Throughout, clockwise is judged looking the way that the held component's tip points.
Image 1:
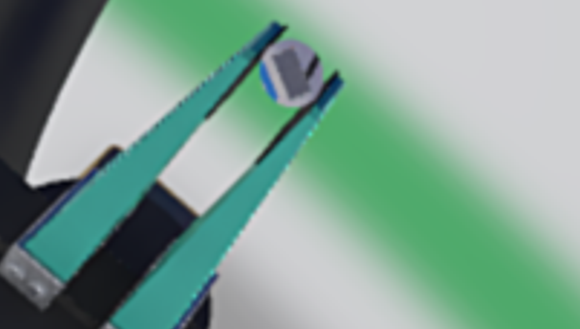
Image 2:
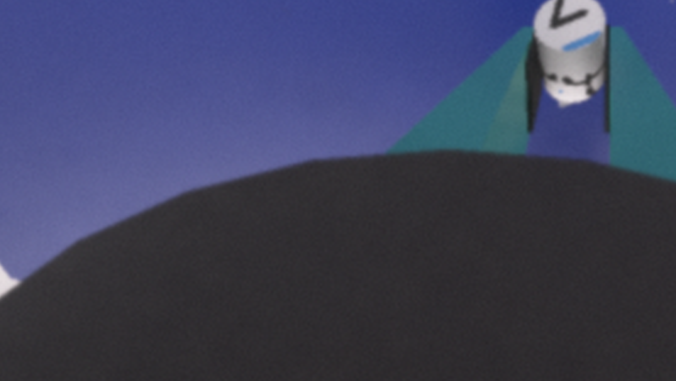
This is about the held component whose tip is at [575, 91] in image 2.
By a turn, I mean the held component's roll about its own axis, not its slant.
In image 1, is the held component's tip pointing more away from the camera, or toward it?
toward
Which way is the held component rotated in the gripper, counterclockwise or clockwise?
counterclockwise
